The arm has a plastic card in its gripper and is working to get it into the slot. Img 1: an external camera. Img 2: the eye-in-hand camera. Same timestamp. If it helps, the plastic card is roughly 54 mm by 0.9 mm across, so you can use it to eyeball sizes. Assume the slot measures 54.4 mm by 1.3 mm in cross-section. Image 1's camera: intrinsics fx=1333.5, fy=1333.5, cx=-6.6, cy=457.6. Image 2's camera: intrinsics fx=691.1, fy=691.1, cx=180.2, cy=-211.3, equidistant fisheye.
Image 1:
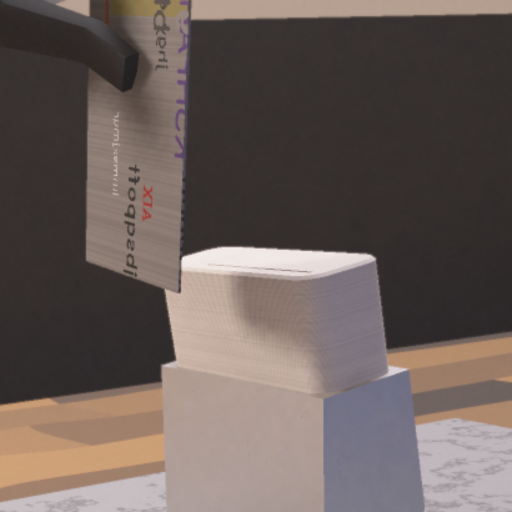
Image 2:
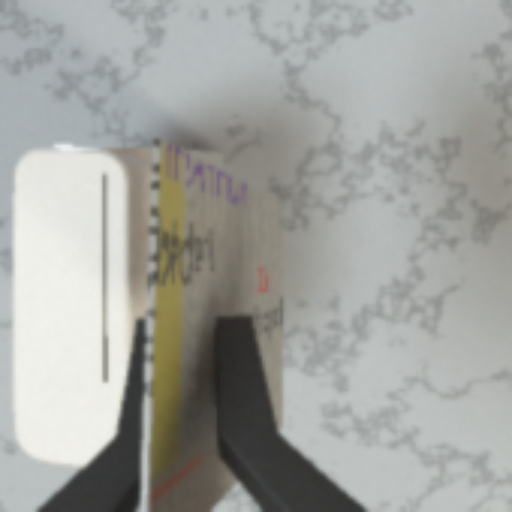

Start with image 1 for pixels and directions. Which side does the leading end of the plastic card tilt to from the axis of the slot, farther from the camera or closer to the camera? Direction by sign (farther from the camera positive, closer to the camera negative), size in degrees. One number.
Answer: 2
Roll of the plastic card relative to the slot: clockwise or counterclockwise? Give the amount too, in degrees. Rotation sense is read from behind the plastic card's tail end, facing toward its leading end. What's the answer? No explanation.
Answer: 0°
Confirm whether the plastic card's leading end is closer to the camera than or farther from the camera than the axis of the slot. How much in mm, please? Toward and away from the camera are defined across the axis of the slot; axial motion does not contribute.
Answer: 15.7 mm closer
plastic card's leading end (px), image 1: (130, 276)
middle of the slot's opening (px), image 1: (256, 268)
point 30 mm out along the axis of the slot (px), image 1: (242, 172)
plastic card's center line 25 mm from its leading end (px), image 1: (132, 194)
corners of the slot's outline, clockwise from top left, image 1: (207, 264), (210, 264), (311, 271), (307, 272)
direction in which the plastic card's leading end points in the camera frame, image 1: [0.01, 0.94, 0.34]
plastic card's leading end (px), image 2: (281, 315)
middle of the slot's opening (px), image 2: (104, 280)
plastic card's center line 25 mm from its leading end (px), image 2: (259, 325)
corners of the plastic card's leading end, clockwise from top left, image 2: (278, 207), (282, 207), (282, 421), (278, 421)
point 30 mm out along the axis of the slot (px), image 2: (65, 299)
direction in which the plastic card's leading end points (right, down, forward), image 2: [0.29, 0.61, 0.74]
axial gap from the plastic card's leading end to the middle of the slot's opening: 7.0 mm
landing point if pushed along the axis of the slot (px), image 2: (281, 309)
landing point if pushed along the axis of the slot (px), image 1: (134, 298)
